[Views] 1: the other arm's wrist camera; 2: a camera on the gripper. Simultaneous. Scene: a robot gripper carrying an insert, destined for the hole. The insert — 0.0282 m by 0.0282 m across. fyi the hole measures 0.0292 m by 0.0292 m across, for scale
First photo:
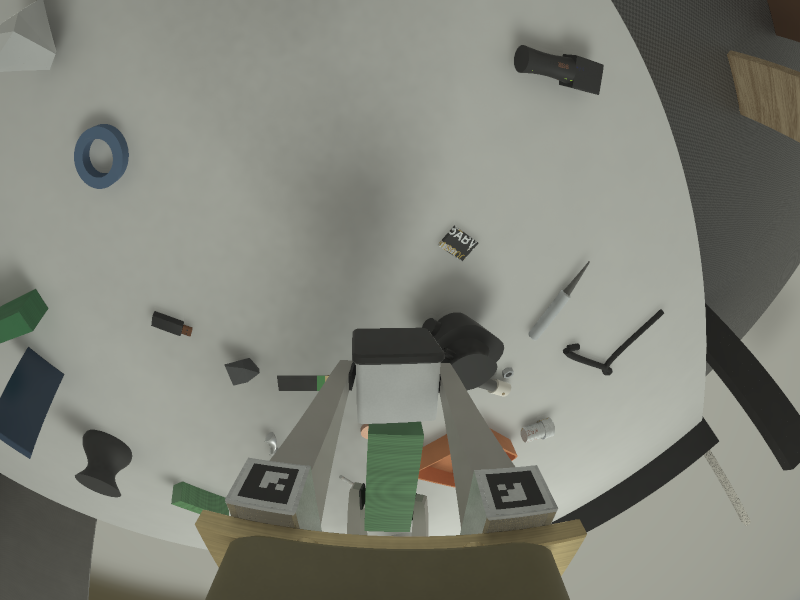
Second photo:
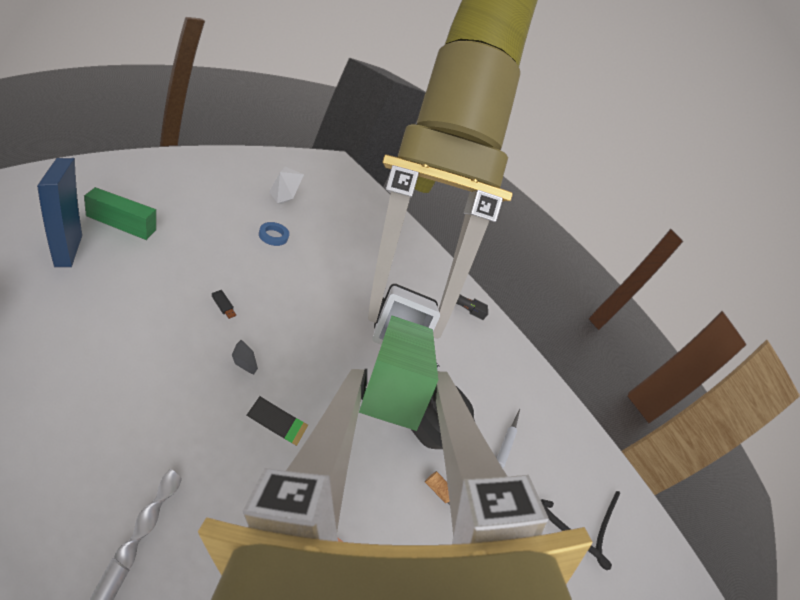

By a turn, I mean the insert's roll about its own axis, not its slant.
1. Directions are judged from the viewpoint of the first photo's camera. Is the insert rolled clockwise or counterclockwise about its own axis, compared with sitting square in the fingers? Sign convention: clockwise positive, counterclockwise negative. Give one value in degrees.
-17.1
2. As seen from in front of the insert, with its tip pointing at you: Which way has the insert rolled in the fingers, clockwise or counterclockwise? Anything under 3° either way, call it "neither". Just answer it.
counterclockwise
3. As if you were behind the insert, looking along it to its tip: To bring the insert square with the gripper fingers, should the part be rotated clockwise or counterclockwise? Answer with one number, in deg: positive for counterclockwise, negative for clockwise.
17.1
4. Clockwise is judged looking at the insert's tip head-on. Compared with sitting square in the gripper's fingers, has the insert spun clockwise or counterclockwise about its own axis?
counterclockwise
